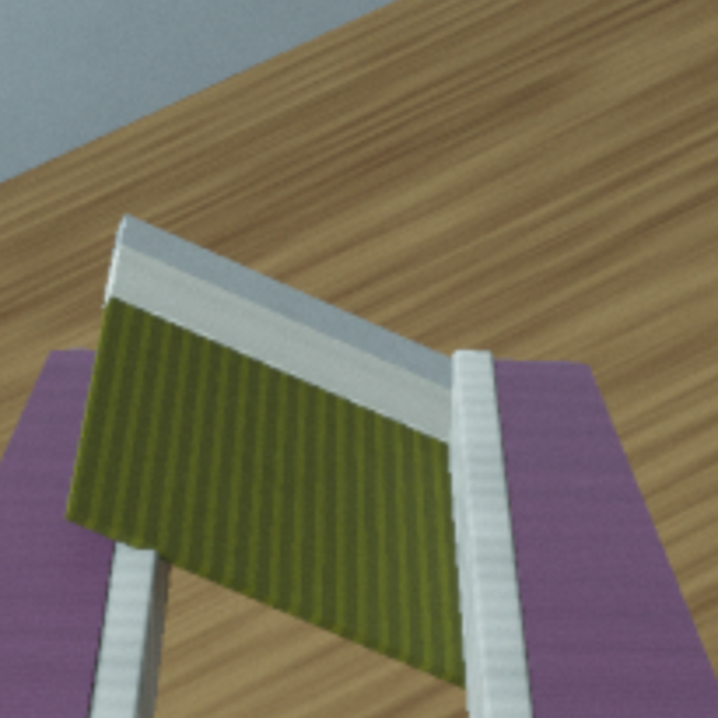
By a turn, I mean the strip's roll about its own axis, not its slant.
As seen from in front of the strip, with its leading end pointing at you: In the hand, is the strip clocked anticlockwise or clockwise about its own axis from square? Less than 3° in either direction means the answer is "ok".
anticlockwise
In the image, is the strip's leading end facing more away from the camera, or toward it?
away
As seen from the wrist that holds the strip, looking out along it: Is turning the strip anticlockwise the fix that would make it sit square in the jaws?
yes
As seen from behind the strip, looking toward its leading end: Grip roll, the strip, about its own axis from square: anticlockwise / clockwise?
clockwise
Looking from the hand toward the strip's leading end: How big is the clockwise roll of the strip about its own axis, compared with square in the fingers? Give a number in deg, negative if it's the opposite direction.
25
